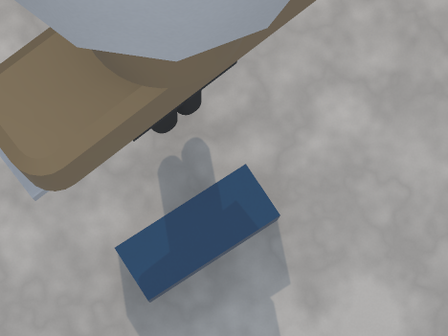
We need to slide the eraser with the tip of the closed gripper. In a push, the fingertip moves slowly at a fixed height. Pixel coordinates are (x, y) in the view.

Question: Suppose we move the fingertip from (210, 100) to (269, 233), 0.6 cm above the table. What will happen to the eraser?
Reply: It slides, and turns clockwise by about 45° (seen from above).
